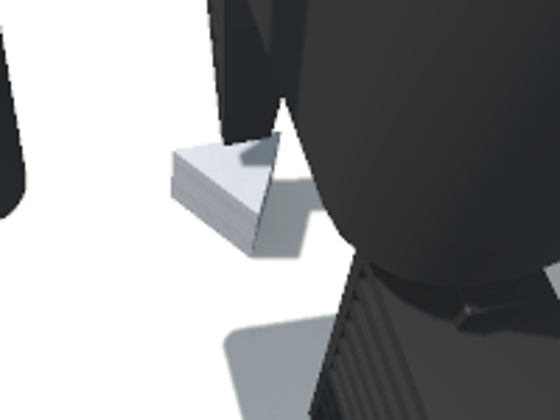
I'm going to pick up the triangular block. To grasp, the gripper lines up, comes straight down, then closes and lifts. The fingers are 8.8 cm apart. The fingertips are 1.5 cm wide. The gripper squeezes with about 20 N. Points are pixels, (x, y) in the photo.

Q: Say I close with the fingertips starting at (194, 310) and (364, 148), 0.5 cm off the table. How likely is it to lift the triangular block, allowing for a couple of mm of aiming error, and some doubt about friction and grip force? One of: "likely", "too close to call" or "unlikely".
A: too close to call
